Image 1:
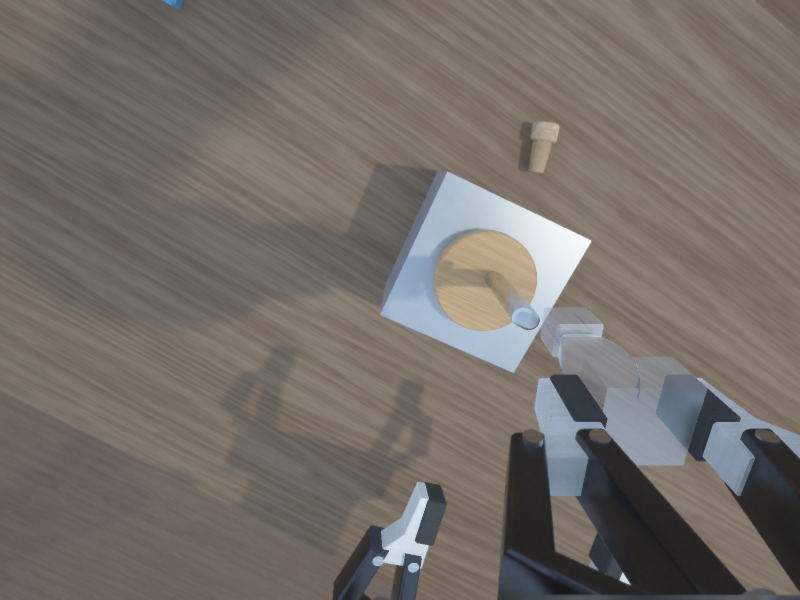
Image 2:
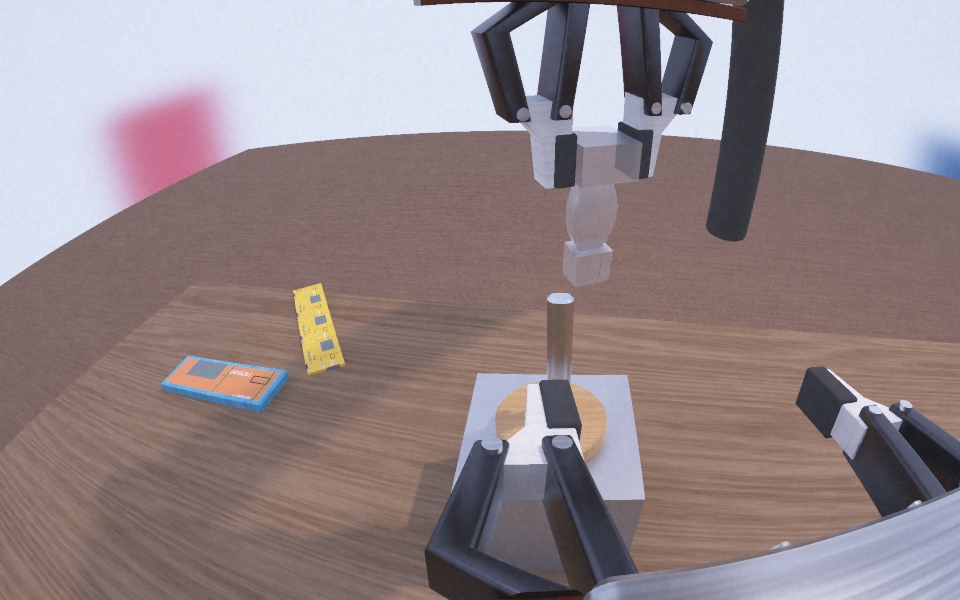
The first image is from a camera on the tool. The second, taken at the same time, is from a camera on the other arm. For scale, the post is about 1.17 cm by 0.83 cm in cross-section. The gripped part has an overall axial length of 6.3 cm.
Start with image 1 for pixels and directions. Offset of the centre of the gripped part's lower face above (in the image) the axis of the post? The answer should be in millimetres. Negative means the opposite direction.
1.2
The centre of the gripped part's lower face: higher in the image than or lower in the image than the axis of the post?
higher
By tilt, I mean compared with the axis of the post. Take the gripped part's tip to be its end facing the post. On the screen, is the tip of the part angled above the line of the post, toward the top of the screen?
Yes
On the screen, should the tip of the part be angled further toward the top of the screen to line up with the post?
No
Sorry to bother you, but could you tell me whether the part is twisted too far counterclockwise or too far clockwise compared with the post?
Counterclockwise
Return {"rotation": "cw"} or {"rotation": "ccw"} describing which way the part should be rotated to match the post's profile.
{"rotation": "cw"}
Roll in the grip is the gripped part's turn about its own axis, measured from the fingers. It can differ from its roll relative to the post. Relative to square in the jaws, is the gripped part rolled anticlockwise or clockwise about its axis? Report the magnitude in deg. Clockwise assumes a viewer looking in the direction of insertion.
0.0°
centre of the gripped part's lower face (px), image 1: [563, 322]
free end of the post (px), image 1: [526, 320]
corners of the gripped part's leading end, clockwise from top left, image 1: [544, 307], [587, 307], [582, 338], [539, 338]
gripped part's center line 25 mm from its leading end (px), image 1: [588, 355]
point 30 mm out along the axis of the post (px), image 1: [549, 349]
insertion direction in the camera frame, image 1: [0.01, -0.29, 0.96]
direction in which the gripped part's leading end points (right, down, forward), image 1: [0.00, -0.38, 0.92]
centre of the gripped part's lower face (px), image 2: [585, 276]
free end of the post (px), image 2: [560, 296]
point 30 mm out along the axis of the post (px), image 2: [560, 231]
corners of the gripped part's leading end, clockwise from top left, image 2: [561, 271], [594, 265], [609, 280], [574, 288]
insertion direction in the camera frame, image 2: [0.07, 0.86, 0.51]
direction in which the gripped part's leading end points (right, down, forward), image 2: [0.03, 0.81, 0.59]
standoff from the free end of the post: 6.5 mm
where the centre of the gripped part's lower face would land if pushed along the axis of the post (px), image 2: [584, 289]
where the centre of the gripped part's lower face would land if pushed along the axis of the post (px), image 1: [557, 317]
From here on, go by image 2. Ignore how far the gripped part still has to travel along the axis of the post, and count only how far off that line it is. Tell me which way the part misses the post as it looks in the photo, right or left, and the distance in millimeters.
Right, 10.5 millimeters
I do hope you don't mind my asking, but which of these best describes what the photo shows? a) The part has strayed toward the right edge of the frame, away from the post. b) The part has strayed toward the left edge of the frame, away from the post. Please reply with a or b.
a
